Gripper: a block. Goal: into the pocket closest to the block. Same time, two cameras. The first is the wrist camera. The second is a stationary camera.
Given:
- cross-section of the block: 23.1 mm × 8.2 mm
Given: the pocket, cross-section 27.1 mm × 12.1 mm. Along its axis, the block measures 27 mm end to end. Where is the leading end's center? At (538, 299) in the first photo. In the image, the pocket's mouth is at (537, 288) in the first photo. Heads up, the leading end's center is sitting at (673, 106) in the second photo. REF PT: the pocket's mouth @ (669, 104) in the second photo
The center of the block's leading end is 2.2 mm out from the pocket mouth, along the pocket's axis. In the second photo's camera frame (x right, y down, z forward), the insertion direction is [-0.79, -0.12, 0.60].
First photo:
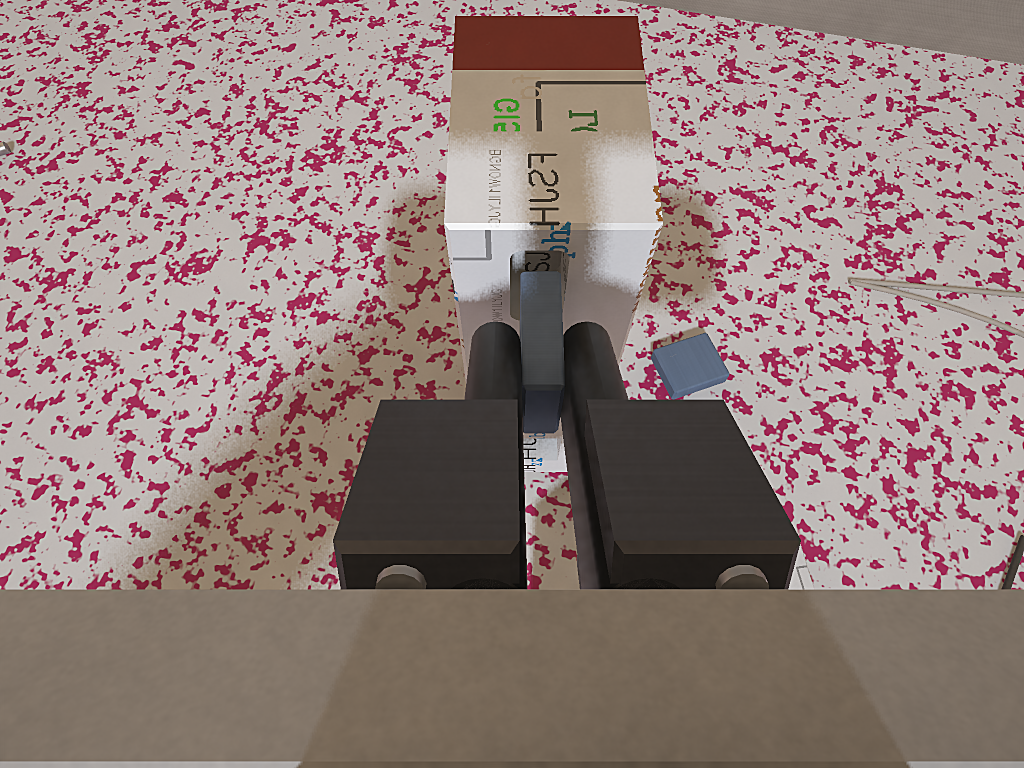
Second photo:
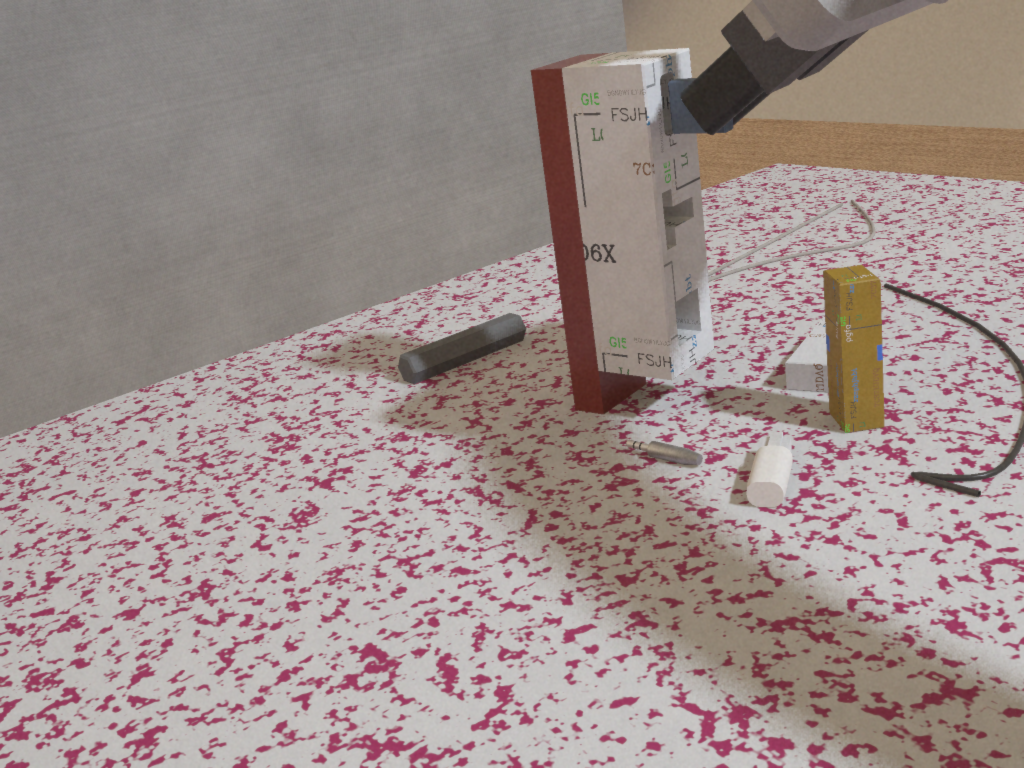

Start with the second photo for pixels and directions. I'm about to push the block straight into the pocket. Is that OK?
Yes. It's lined up and straight, so push it straight in.
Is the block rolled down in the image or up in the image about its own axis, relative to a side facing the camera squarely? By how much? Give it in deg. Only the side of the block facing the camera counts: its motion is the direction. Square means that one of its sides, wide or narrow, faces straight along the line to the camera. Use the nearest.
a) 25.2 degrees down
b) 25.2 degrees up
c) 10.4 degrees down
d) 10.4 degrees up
c
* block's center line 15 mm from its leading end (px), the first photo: (540, 360)
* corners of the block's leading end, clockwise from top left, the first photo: (524, 270), (556, 270), (551, 325), (523, 325)
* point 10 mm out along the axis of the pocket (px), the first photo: (538, 328)
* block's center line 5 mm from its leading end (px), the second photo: (683, 106)
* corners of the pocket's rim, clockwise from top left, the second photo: (659, 75), (673, 70), (678, 131), (665, 137)
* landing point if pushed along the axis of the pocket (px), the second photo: (669, 106)
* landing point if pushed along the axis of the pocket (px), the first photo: (538, 291)
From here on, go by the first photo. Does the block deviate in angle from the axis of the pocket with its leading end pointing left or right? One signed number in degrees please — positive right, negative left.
0.0
